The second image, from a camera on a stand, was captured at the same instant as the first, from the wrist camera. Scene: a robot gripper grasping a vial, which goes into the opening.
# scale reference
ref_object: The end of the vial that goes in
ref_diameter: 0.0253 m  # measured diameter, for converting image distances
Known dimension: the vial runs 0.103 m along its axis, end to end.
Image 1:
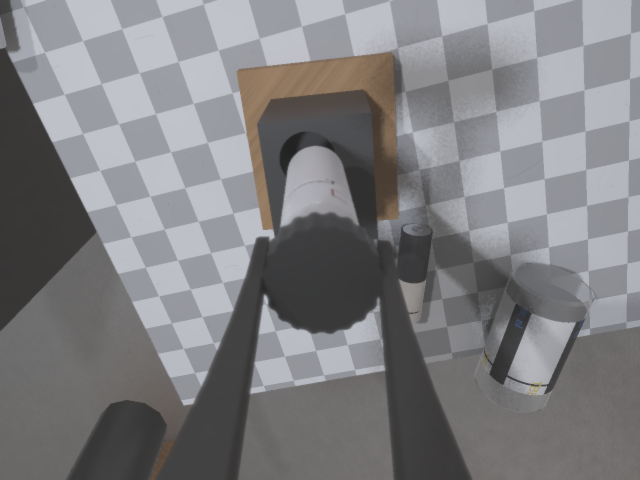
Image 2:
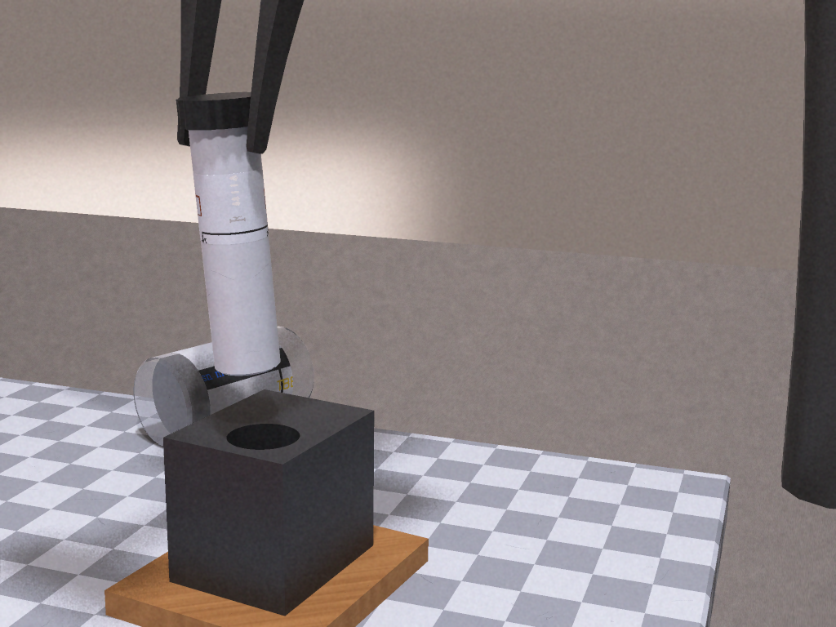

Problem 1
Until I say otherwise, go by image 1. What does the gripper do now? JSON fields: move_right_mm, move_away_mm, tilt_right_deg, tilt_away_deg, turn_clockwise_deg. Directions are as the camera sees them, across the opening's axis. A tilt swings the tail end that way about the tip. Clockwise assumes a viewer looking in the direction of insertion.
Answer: {"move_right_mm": -4.6, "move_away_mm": 3.1, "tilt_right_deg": -2, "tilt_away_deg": 4, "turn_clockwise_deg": 0}

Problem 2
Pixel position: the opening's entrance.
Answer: [307, 159]

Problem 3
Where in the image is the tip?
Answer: [315, 173]

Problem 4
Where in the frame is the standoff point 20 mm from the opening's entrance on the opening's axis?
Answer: [305, 172]

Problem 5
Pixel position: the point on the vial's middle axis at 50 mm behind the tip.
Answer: [318, 211]

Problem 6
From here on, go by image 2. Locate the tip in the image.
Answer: [247, 366]

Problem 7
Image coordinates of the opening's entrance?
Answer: [263, 436]

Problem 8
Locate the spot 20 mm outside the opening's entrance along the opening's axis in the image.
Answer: [262, 387]

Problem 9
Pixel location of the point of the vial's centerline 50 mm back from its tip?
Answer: [235, 239]

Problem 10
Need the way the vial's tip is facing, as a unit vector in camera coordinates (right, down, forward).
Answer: [0.06, 0.96, 0.27]

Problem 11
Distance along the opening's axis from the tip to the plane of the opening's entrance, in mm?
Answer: 28.6 mm

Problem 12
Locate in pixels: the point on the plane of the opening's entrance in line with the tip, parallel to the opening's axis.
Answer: [249, 435]

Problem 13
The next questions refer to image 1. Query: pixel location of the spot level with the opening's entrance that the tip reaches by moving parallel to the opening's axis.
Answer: [317, 154]

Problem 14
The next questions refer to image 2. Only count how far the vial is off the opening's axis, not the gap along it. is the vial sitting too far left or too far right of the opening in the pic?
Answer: too far left
